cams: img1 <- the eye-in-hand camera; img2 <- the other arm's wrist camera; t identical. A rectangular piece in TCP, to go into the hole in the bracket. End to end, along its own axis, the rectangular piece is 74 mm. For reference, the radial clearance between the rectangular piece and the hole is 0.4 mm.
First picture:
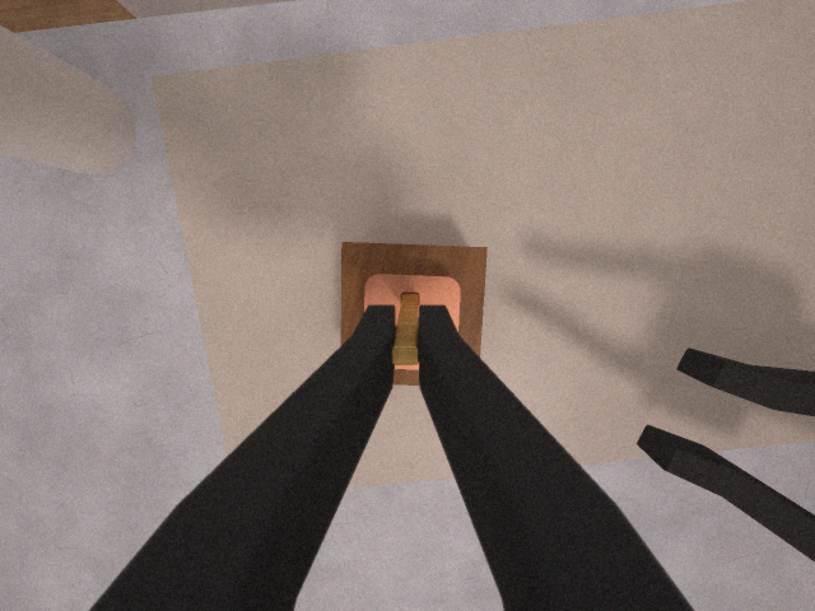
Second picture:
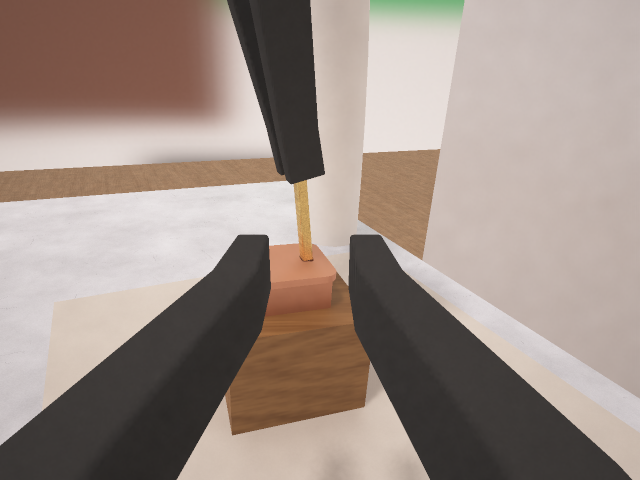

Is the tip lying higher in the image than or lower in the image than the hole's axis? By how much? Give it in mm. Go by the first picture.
0 mm
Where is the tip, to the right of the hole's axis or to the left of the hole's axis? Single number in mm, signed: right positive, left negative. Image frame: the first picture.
0
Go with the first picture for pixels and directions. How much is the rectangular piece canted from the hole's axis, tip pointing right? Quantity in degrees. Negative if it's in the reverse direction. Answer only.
0
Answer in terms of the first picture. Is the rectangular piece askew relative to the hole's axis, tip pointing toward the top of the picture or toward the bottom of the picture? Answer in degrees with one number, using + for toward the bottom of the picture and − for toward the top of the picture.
-7
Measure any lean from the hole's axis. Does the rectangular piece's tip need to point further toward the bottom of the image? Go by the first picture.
Yes
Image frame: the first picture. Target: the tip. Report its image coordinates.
(410,300)
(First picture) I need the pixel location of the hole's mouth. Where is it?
(410,299)
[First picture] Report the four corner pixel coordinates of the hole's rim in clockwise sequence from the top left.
(401,292), (419,293), (418,306), (400,305)
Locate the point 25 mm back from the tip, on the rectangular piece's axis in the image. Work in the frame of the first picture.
(409,313)
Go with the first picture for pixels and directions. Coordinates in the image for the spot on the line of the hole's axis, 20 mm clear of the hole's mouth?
(409,304)
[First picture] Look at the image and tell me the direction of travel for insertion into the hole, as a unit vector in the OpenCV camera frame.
[0.01, -0.14, 0.99]
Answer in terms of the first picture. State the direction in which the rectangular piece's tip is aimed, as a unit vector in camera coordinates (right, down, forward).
[0.01, -0.26, 0.97]
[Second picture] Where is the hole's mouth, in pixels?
(306,258)
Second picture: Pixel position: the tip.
(306,257)
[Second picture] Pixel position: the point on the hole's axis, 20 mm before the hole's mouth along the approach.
(307,225)
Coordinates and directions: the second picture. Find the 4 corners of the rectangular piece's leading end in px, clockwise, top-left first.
(299,255), (308,253), (313,259), (303,261)
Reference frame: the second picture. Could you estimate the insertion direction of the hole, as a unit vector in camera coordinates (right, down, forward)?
[-0.05, 0.91, 0.40]
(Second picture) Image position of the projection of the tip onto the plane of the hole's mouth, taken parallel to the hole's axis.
(306,258)
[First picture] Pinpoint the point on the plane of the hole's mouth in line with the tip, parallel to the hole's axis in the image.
(410,299)
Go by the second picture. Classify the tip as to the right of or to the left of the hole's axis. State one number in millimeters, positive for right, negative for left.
0
